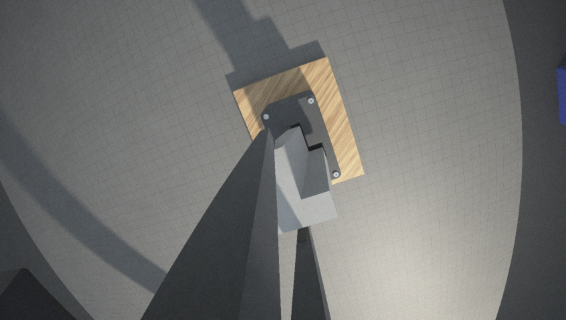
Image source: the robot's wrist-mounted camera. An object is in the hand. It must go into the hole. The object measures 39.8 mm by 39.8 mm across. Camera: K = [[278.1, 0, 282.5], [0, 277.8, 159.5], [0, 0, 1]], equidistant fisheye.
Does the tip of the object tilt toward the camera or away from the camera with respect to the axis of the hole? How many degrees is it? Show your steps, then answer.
If it were straight, the object would be seen about 18° from end-on
It's seen about 9° from end-on
Its rear end leans 18 - 9 = 9° toward the camera, so its tip points away from the camera
Final answer: 9° away
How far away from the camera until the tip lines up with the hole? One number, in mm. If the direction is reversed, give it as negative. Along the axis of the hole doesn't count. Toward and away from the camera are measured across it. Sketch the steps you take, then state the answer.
Tip at (300, 147), hole at (300, 143)
Gap along the axis ≈ 12.9 mm
Pushed straight in, it lands at (300, 143)
Its miss has a component of 0.1 px toward the camera
Scale that way ≈ 0.96 px/mm
Offset = 0.1 / 0.96 = 0.1 mm
Final answer: +0.1
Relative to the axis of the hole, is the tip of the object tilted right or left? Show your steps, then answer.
Tip at (300, 147)
50 mm back along its center line: (297, 157)
If it were straight, that would be at (301, 167)
The difference has a component of 3.7 px left
At about 1.29 px/mm, that's 3.7 / 1.29 = 2.9 mm
Its rear end leans asin(2.9 / 50) = 3° that way, so its tip points right
Final answer: Right
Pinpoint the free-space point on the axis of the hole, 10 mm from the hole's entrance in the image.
(300, 147)
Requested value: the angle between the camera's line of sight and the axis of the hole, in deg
17
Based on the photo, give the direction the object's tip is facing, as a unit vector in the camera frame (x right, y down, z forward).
[0.12, -0.19, 0.98]
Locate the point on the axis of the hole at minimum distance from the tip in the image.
(300, 147)
